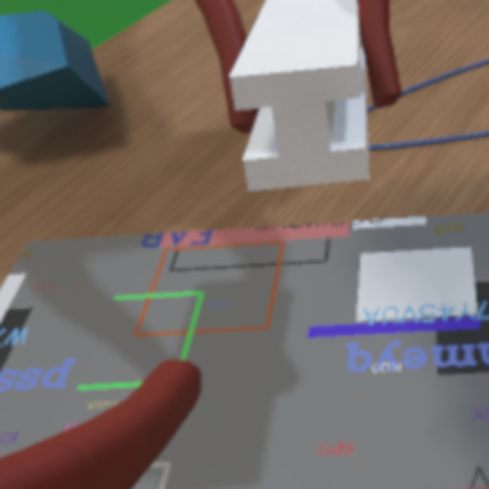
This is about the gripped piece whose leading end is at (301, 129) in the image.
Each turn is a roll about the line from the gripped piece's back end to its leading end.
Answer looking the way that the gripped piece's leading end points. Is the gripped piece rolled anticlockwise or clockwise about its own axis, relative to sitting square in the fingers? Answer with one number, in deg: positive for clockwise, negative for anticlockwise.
-5
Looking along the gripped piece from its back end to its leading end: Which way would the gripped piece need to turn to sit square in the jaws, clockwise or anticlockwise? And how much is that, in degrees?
clockwise, 5 degrees
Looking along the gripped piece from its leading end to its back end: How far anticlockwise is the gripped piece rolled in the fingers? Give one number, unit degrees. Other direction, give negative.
-5
